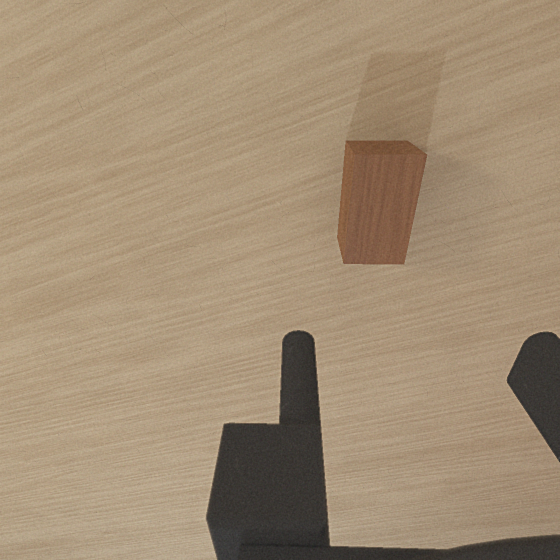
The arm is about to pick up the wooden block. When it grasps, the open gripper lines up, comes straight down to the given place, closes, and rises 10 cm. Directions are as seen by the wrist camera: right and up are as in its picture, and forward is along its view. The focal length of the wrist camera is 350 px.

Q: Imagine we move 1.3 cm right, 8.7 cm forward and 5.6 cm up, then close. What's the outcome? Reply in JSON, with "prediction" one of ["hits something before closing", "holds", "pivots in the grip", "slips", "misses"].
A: {"prediction": "misses"}

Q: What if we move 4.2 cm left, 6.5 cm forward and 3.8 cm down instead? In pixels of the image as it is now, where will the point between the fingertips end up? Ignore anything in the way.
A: (277, 407)

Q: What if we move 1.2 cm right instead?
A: (451, 359)

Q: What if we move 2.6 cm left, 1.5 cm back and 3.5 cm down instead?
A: (334, 505)

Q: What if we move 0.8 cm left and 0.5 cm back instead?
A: (392, 363)

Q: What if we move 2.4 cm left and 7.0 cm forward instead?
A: (311, 328)

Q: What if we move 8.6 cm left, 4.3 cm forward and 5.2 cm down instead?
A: (172, 458)

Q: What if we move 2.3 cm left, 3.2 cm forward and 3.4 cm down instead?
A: (324, 429)
